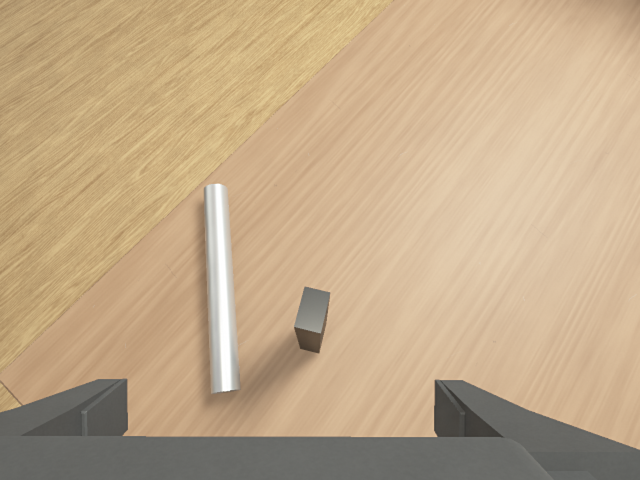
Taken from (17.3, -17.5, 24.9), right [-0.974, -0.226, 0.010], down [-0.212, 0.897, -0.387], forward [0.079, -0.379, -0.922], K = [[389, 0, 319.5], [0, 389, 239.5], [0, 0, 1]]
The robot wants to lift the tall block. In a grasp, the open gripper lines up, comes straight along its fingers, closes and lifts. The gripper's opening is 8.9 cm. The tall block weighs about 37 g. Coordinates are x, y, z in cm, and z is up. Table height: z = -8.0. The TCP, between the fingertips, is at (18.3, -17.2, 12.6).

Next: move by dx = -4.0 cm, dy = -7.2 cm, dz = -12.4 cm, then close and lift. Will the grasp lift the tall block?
No.
